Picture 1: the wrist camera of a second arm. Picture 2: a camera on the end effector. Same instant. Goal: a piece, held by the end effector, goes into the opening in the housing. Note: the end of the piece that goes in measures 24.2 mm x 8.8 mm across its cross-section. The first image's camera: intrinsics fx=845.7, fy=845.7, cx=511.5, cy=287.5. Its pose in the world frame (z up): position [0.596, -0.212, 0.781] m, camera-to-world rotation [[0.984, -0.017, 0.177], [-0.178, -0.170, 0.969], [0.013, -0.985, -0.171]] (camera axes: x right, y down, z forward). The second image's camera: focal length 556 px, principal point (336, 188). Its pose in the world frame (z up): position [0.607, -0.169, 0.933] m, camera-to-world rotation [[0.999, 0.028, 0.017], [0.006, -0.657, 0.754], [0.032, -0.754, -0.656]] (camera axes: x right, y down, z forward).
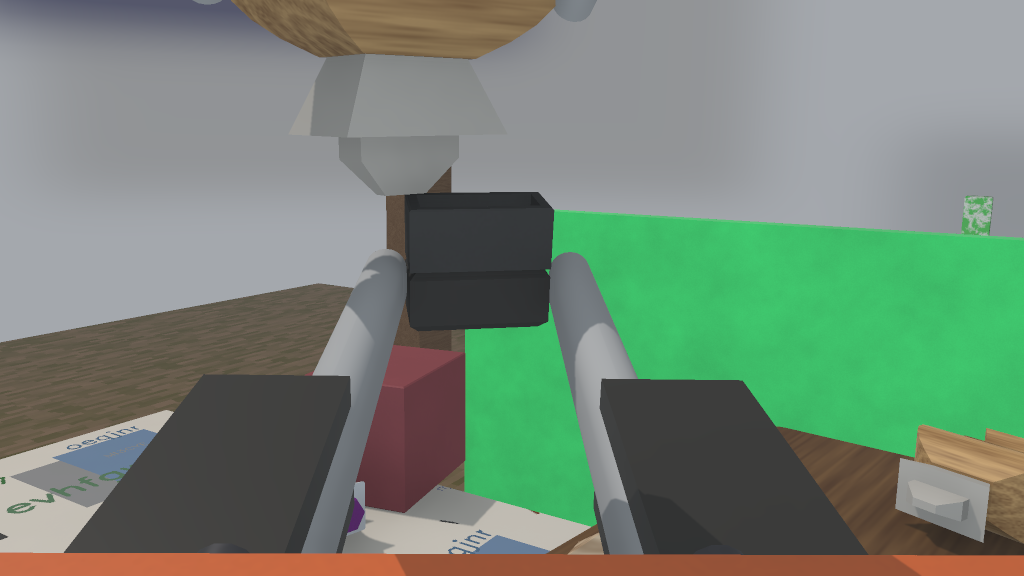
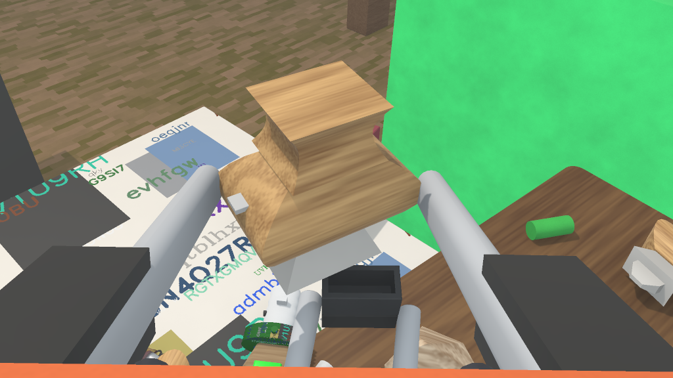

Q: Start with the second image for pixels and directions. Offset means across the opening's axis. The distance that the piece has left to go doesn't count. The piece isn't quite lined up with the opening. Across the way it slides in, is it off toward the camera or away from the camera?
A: away
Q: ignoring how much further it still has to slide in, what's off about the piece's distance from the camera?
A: it's too far
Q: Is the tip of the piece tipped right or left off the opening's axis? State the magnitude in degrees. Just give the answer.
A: right, 1°
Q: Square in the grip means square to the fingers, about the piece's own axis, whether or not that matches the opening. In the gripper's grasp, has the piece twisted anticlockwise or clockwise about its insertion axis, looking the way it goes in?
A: Anticlockwise
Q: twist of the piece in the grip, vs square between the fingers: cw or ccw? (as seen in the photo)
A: ccw
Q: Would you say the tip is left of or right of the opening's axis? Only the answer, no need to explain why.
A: left
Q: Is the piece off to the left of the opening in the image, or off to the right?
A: It's off to the left.
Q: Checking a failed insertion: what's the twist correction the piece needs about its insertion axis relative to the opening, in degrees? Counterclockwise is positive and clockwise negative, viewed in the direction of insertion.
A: -30°
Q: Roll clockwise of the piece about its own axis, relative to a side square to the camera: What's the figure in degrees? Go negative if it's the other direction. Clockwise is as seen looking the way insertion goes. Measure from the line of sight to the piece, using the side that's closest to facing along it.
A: -28
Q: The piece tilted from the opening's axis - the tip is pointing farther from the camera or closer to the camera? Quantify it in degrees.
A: closer, 9°
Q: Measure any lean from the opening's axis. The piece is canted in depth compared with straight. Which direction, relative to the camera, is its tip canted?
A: Toward the camera
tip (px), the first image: (401, 193)
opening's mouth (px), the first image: (477, 200)
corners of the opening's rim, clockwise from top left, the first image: (416, 195), (531, 194), (540, 205), (420, 207)
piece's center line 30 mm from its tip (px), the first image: (398, 47)
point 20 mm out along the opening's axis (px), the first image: (480, 105)
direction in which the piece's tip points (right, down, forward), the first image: [0.00, 0.98, 0.21]
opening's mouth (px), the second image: (361, 281)
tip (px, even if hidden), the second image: (319, 272)
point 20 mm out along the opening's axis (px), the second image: (364, 253)
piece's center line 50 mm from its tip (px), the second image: (319, 174)
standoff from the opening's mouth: 0.7 mm
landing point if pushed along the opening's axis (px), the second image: (319, 273)
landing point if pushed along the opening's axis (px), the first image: (401, 197)
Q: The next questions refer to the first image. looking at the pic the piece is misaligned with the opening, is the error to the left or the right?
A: to the left
